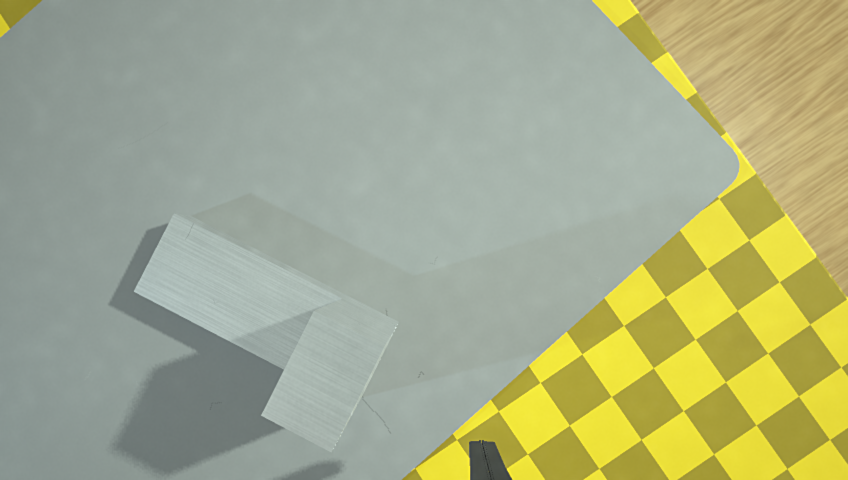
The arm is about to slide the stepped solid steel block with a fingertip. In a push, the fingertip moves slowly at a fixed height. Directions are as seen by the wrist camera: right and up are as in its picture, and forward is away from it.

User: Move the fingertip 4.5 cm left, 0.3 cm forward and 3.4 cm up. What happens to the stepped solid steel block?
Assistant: It slides, and turns counterclockwise by about 15° (seen from above).
